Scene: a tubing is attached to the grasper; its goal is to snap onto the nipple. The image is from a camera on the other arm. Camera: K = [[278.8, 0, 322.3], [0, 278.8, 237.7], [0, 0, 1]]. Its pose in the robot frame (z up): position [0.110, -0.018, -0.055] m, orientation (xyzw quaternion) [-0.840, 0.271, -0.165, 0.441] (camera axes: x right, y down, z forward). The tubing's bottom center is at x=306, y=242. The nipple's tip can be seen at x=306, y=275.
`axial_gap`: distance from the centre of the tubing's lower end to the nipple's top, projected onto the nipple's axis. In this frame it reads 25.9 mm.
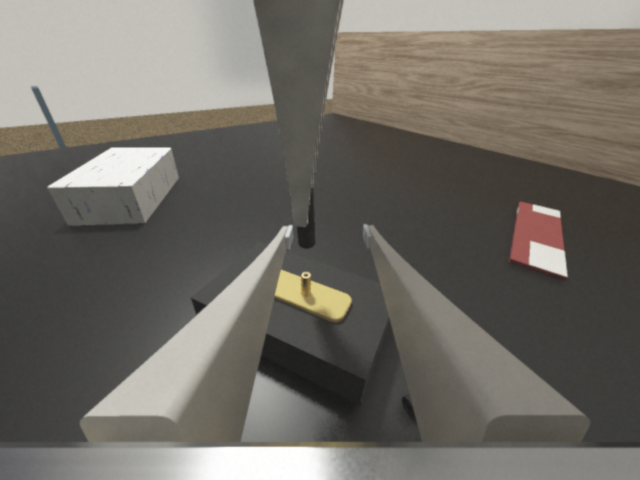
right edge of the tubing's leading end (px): x=315, y=242
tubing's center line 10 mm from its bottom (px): x=306, y=232
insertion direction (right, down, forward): [-0.04, 0.83, 0.56]
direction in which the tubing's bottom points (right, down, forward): [0.00, 0.68, 0.73]
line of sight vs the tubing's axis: 42°
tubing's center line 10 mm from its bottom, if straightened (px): x=306, y=230
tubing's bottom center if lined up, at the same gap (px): x=306, y=246
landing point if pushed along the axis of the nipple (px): x=306, y=271
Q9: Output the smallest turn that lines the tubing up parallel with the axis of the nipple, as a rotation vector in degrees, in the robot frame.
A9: [-9, 10, 0]
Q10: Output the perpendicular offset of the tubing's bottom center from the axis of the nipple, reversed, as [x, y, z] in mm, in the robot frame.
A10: [-2.6, -3.1, 0.0]
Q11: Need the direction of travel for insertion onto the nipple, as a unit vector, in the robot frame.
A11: [0.00, 0.00, -1.00]
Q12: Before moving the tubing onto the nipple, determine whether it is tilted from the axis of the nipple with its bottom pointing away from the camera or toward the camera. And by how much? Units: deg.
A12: 13° away
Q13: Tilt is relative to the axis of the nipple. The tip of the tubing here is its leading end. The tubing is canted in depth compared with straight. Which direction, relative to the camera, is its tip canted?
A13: Away from the camera
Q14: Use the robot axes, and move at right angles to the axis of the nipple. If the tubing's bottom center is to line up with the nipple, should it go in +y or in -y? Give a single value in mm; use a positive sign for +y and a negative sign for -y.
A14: -3.1
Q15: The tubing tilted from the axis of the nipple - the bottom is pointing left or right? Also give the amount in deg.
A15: 3° right
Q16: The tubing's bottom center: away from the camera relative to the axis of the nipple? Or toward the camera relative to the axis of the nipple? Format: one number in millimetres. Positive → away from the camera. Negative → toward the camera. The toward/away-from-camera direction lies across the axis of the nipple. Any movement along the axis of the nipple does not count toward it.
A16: +4.1
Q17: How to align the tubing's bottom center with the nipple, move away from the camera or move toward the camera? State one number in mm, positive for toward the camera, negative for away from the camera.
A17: +4.1
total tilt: 13°
